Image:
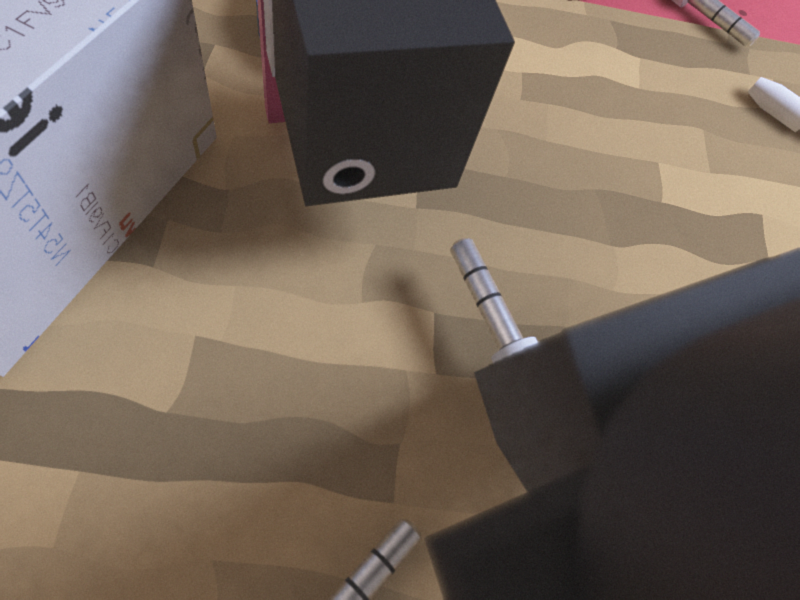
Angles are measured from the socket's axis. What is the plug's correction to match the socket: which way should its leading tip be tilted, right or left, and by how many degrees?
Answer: Right, 7 degrees
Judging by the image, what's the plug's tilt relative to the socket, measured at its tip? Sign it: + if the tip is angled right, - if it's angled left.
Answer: -7°
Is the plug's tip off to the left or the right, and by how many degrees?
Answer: The left, 7°
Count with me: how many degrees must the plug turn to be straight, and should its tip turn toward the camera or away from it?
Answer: 3 degrees, away from the camera.
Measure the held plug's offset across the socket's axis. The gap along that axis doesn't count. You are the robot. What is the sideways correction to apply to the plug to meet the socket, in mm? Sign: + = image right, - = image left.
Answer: -19.7 mm
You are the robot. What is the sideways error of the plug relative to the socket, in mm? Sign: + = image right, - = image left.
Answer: +19.7 mm
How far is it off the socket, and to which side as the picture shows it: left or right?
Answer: 19.7 mm to the right
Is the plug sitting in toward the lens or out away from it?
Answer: out
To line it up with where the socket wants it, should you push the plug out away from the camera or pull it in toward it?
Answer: Pull in
